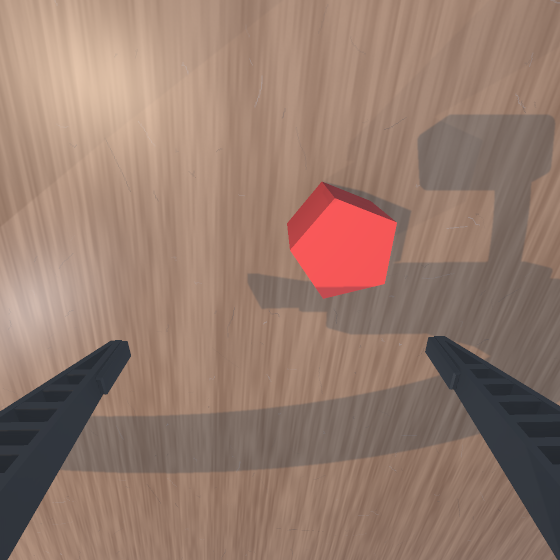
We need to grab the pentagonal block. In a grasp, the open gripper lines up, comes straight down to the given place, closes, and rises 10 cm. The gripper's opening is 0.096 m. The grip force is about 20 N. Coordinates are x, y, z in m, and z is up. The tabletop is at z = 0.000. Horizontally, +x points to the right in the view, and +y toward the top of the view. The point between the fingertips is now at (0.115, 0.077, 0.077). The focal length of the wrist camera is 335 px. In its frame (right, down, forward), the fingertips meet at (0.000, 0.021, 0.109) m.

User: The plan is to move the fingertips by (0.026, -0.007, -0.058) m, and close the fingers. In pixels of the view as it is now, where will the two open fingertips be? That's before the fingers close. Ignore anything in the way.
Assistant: (232, 286) and (427, 283)

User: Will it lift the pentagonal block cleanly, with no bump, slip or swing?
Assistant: No.

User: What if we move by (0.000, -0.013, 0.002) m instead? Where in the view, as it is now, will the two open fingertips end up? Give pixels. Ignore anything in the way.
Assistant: (135, 381) and (420, 377)

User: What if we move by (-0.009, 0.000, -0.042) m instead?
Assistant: (146, 289) and (366, 287)
